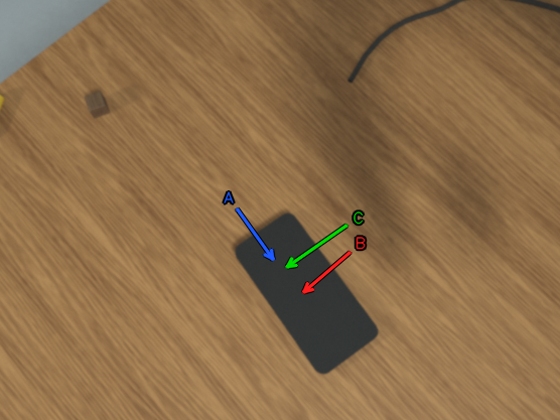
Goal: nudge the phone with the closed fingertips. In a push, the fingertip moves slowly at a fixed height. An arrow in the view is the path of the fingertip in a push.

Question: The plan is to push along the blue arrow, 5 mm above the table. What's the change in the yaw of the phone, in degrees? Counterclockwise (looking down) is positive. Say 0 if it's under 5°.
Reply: 0
